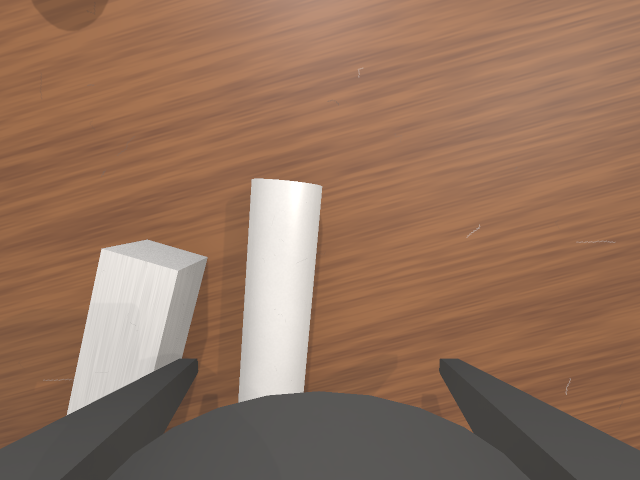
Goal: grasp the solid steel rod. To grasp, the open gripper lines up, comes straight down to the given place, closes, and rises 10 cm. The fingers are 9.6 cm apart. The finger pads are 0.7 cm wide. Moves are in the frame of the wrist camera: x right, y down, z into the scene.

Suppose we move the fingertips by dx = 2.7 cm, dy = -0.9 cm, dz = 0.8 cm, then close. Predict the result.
A finger hits the solid steel rod on the way in.
